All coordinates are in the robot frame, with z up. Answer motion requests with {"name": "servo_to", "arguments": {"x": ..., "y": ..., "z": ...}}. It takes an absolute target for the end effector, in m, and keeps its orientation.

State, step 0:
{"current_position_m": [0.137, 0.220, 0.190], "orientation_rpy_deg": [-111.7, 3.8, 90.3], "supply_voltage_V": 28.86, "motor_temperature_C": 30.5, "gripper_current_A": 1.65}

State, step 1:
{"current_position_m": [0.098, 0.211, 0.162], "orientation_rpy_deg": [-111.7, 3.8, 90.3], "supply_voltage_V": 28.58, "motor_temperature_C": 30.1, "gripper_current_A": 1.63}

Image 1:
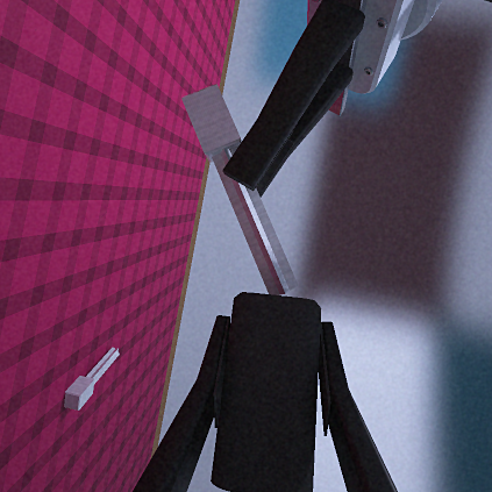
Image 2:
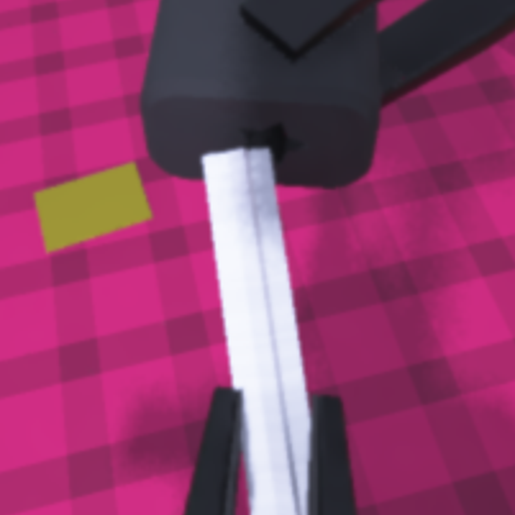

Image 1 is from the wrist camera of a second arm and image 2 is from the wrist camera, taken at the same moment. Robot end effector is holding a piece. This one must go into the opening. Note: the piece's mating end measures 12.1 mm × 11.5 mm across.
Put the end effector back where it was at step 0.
{"name": "servo_to", "arguments": {"x": 0.137, "y": 0.220, "z": 0.190}}
